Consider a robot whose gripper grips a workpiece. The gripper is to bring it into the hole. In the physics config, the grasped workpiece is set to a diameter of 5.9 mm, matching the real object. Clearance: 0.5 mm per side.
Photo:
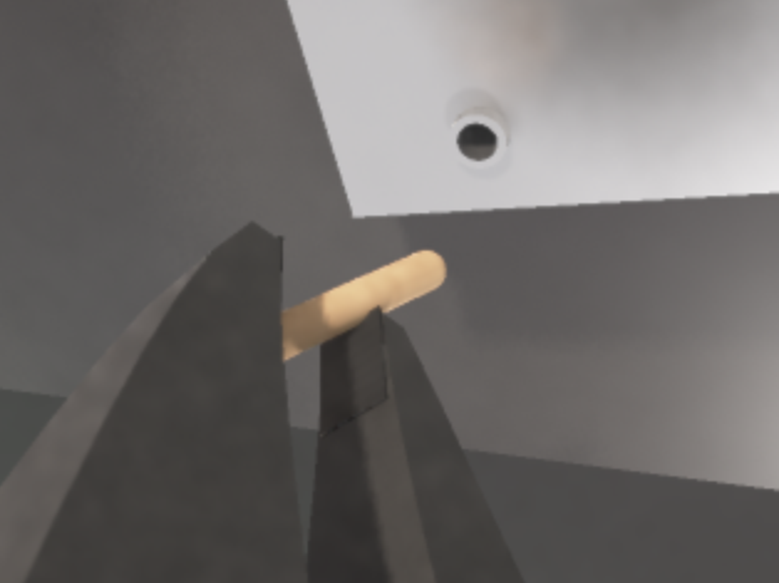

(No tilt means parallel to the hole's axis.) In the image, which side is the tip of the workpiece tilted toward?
Right

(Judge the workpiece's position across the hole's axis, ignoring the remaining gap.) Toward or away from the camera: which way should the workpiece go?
Toward the camera

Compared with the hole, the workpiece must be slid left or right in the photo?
Left

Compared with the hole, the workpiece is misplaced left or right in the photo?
Right
